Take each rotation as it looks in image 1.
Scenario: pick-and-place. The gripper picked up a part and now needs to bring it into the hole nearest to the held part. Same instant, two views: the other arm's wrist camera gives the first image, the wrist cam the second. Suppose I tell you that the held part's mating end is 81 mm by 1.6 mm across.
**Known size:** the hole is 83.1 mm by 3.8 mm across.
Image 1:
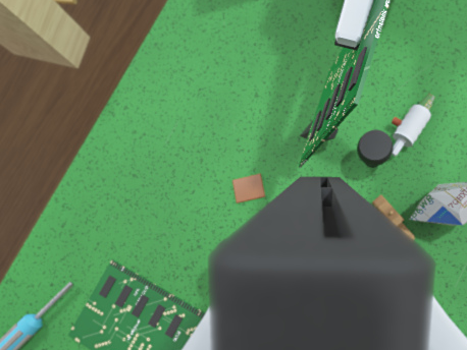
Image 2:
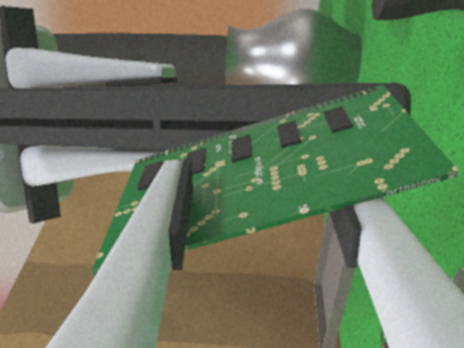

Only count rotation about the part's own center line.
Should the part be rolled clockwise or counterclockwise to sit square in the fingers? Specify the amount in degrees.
17.1 degrees counterclockwise

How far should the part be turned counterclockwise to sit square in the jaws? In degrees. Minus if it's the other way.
17.1
